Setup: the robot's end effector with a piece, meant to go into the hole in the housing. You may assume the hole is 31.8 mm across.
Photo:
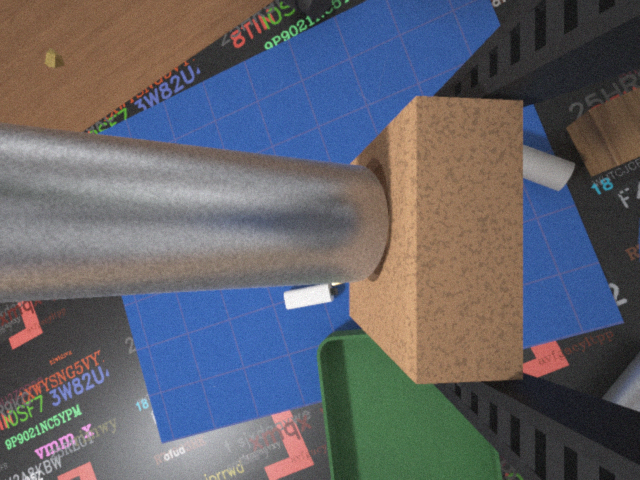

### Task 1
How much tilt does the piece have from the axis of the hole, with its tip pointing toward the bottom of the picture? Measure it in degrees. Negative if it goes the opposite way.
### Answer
1
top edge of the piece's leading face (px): [353, 165]
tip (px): [351, 223]
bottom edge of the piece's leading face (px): [350, 281]
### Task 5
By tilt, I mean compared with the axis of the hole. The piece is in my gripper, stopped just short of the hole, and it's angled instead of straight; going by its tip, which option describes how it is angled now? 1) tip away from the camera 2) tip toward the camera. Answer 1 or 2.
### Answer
1
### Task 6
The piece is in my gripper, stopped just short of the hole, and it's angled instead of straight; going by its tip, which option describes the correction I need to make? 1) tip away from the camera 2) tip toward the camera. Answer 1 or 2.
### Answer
2
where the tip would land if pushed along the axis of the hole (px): [376, 224]
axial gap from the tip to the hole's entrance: 6.9 mm
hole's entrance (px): [370, 220]
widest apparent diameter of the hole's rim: 110 px
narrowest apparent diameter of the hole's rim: 28 px
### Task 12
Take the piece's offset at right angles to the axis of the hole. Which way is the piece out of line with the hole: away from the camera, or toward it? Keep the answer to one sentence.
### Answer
It is out of line toward the camera.
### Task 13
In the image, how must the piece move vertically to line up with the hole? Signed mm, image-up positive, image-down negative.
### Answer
+1.0 mm
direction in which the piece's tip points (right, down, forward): [0.88, 0.01, 0.47]
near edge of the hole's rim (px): [386, 220]
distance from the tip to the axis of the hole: 6.2 mm
